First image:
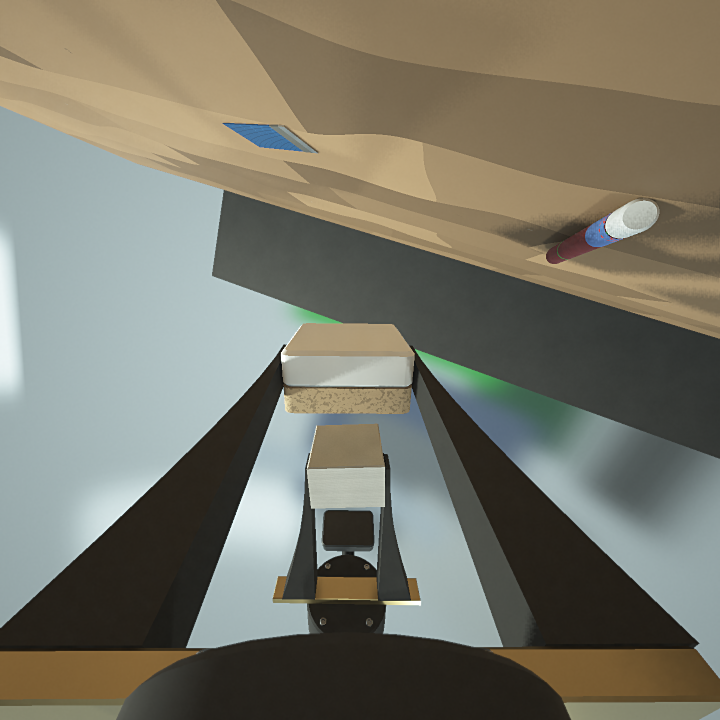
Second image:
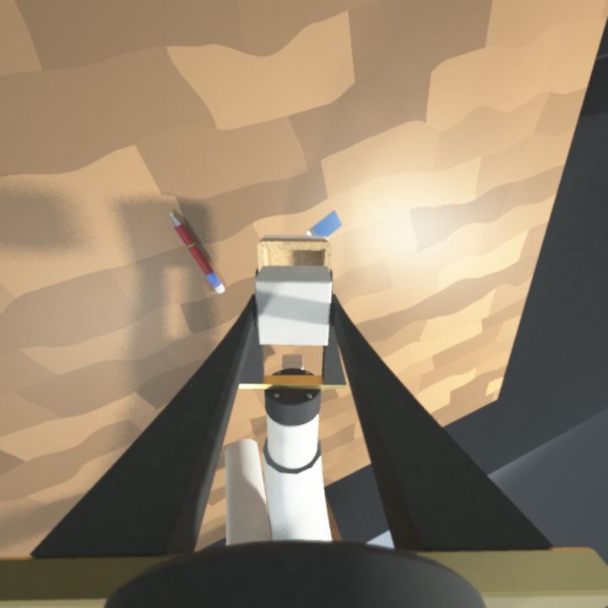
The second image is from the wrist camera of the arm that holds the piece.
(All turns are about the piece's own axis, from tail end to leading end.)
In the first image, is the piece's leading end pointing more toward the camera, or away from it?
Toward
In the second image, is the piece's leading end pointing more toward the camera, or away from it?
Away
